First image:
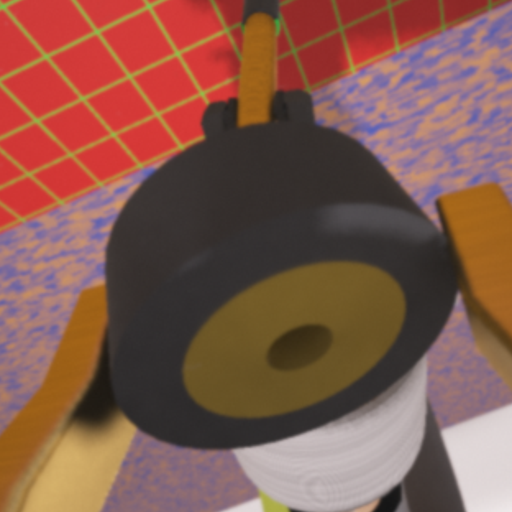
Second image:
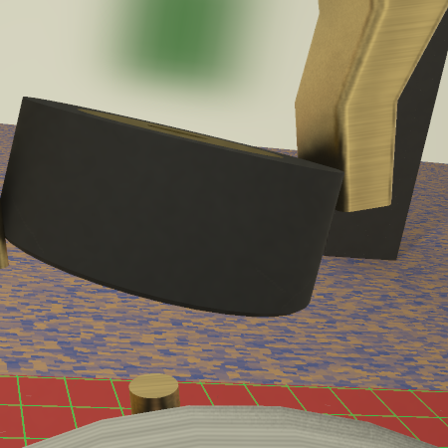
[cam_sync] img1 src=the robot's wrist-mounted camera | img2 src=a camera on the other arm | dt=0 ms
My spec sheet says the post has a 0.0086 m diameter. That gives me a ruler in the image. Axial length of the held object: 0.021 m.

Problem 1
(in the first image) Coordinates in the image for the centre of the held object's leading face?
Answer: (259, 250)

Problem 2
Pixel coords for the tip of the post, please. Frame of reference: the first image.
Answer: (254, 145)

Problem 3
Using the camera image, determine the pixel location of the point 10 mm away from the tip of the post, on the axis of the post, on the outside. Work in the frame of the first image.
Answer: (253, 179)

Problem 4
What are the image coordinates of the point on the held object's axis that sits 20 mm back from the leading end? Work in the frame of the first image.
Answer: (297, 342)

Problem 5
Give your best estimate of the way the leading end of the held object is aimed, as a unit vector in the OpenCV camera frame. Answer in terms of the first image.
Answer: [-0.31, -0.59, 0.75]

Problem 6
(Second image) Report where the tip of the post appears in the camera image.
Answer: (153, 385)

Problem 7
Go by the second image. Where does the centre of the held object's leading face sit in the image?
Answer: (147, 257)

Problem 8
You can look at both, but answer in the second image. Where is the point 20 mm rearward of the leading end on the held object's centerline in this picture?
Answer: (176, 138)

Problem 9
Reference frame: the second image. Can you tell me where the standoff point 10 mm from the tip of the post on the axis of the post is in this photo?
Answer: (148, 331)

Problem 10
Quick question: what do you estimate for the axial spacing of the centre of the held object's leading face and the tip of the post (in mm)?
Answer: 24 mm

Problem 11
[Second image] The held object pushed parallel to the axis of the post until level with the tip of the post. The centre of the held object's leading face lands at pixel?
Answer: (160, 394)

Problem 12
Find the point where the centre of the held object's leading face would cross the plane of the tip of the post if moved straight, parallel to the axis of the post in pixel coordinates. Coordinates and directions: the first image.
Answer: (262, 156)

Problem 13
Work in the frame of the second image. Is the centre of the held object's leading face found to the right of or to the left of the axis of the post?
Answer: right

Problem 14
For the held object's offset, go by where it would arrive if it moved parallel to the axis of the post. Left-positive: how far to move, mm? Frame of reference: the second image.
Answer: 1 mm

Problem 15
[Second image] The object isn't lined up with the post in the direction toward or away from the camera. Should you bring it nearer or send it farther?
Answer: Farther

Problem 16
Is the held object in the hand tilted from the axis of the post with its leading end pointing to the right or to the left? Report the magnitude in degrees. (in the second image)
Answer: left, 19°

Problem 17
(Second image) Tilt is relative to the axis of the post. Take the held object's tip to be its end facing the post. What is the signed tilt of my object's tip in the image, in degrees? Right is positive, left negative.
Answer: -19°

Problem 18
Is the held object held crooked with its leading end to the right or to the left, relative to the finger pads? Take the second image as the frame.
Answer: left

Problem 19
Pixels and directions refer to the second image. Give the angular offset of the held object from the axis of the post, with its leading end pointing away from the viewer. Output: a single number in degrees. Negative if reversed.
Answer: -6

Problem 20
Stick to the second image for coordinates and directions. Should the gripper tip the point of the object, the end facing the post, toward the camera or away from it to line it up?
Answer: Away from it
